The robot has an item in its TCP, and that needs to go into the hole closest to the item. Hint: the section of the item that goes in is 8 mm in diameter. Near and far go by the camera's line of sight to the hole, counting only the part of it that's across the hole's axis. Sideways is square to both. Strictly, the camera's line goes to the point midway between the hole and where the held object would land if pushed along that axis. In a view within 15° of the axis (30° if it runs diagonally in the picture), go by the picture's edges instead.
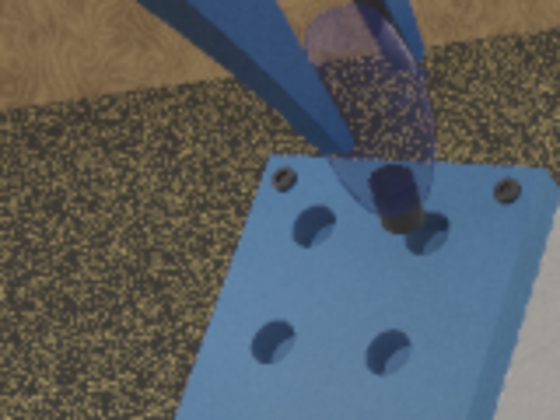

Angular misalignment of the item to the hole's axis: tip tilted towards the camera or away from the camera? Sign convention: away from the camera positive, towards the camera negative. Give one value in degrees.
-3

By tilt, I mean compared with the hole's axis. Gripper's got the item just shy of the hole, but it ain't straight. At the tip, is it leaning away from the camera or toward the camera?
Toward

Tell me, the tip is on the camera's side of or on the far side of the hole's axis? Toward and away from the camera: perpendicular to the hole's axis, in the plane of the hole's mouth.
Far side

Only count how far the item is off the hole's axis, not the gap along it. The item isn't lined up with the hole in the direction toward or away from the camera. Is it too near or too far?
Too far

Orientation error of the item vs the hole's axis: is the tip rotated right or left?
Left

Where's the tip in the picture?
(403, 219)

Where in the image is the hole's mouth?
(427, 233)

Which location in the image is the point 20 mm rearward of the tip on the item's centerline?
(377, 134)

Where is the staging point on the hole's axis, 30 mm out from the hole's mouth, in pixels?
(342, 144)

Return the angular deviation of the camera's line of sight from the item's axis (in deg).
49

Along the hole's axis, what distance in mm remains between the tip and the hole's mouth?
4 mm

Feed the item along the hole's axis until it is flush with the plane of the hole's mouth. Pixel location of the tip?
(414, 230)
